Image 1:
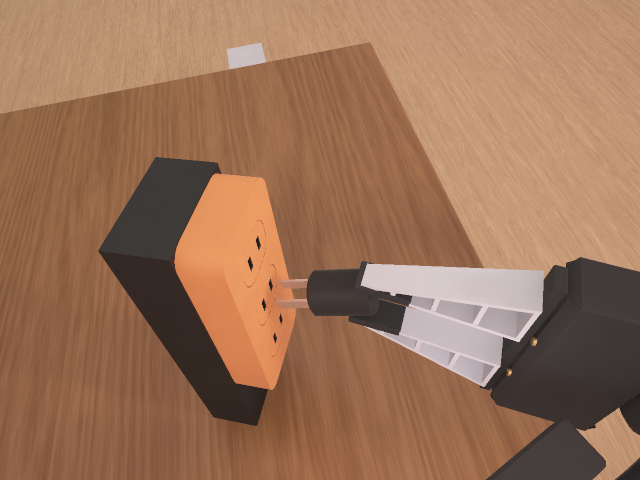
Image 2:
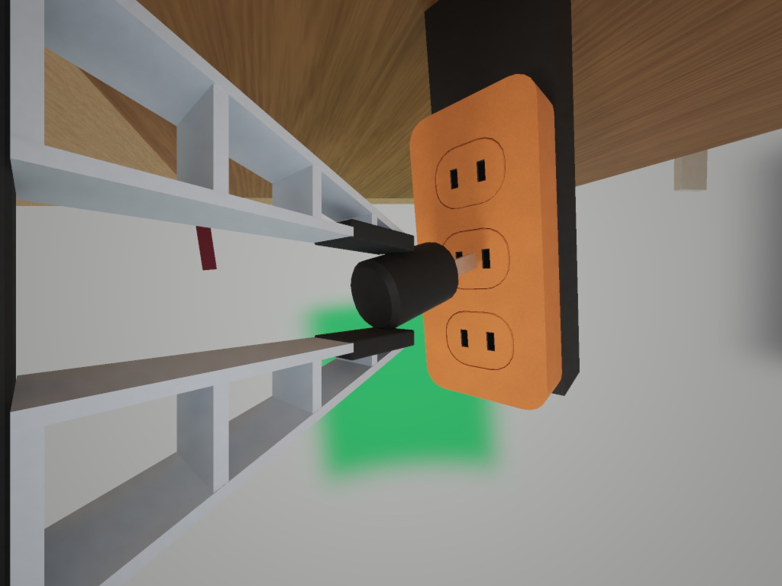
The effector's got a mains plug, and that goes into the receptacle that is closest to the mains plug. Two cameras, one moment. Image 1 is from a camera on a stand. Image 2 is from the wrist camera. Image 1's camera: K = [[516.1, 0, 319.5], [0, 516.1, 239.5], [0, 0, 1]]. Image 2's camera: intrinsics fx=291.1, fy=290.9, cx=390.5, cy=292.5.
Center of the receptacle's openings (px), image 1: x=267, y=294
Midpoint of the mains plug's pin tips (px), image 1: x=279, y=294
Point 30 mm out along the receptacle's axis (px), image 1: x=321, y=302
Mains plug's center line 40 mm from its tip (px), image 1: x=352, y=292
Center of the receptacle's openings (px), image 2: x=472, y=259
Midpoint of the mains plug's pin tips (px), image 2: x=462, y=260
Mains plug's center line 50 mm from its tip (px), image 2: x=375, y=295
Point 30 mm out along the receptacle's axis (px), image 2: x=433, y=264
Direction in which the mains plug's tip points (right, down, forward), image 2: [0.71, -0.30, 0.64]
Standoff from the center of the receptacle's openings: 0.0062 m
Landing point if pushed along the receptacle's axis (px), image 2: x=469, y=259
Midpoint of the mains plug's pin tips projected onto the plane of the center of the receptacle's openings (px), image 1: x=268, y=292
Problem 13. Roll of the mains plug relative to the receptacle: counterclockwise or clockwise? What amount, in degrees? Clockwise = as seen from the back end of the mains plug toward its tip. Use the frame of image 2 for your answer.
0 deg
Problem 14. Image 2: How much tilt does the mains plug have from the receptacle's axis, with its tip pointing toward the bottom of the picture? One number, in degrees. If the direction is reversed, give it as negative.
-9
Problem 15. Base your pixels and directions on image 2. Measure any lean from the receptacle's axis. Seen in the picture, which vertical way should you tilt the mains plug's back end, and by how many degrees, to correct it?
Up, 9°
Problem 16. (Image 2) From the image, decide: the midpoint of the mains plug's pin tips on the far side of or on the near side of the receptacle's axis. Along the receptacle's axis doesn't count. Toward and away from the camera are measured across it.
Far side
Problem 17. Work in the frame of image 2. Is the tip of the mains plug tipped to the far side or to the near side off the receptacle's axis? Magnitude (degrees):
Near side, 5 deg
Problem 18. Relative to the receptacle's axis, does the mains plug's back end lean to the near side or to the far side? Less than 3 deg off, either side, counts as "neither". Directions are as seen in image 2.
Far side
